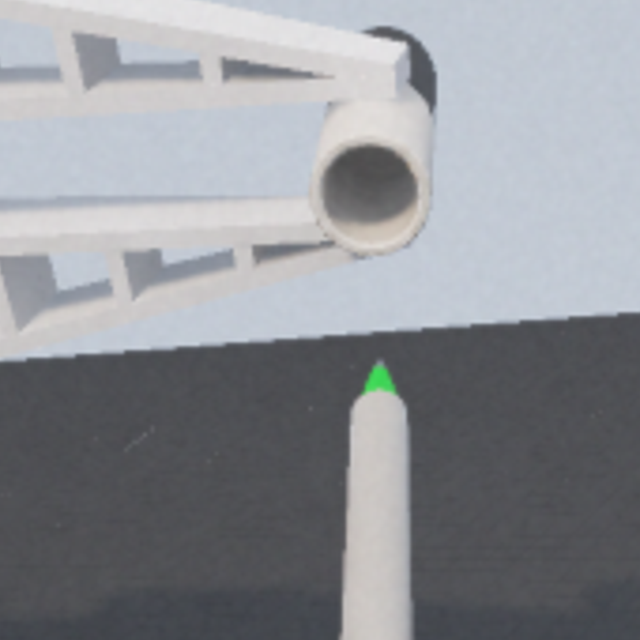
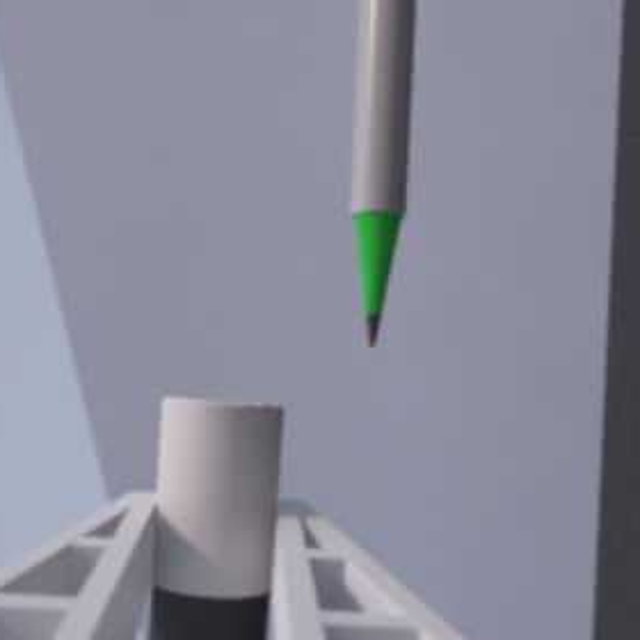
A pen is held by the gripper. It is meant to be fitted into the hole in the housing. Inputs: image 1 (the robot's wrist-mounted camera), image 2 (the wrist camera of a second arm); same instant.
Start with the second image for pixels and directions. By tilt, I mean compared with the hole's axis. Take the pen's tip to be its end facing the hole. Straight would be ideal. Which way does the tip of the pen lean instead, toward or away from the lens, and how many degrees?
Toward the lens, 2.3°

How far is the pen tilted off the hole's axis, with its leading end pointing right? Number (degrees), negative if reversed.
+1.9

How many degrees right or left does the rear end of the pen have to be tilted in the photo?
1.9° right.

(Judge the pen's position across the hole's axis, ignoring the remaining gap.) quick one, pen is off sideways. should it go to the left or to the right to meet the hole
to the left

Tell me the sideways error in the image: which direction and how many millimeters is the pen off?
Right, 20.5 mm
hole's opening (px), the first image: [370, 197]
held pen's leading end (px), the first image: [380, 361]
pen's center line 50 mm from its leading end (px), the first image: [378, 534]
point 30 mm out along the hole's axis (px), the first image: [359, 284]
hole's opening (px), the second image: [224, 401]
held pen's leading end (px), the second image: [372, 347]
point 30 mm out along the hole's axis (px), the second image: [238, 188]
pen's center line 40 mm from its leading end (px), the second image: [385, 59]
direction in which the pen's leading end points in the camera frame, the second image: [-0.04, 1.00, 0.05]
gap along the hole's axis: 9.1 mm
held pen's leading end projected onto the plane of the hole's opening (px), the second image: [366, 411]
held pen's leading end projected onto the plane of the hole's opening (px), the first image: [382, 333]

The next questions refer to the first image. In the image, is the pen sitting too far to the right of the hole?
Yes

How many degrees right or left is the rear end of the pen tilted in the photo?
1.9° right.
